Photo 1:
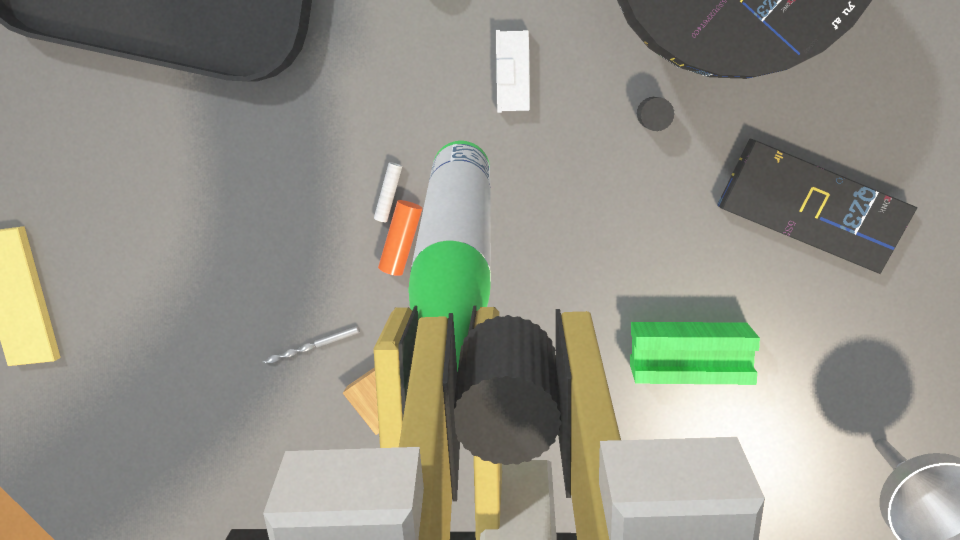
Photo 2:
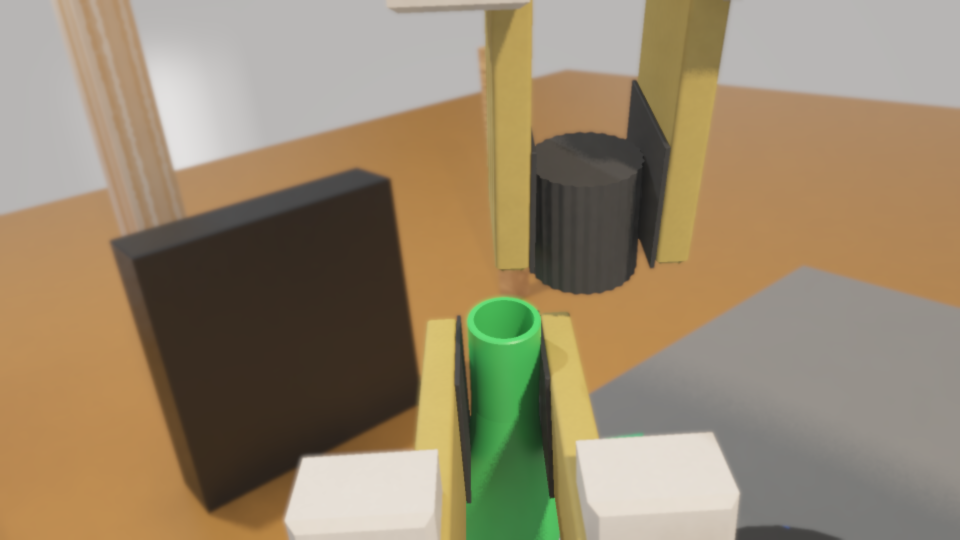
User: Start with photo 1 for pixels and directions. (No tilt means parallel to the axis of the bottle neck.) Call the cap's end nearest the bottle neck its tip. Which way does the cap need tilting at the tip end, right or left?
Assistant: Left
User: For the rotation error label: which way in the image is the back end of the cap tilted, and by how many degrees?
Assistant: Left, 2°
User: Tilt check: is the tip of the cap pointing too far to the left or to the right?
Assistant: right
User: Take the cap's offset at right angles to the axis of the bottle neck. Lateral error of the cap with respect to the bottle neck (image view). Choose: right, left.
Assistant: Right
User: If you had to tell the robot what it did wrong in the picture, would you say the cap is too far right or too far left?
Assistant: I'd say it's too far right.
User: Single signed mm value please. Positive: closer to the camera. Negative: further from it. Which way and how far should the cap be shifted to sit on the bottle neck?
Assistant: -11.7
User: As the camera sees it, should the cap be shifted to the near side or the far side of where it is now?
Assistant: the far side
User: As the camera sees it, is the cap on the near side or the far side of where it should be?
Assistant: the near side
